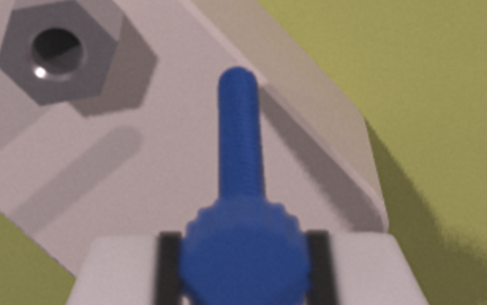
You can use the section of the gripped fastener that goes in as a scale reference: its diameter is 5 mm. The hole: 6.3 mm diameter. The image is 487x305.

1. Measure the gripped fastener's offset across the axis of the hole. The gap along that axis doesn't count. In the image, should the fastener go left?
Yes
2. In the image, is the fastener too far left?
No
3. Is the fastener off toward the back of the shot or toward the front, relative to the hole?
Toward the back
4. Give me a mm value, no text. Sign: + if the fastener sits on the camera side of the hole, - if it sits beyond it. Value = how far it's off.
-1
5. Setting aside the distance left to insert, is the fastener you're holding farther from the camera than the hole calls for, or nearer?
Farther
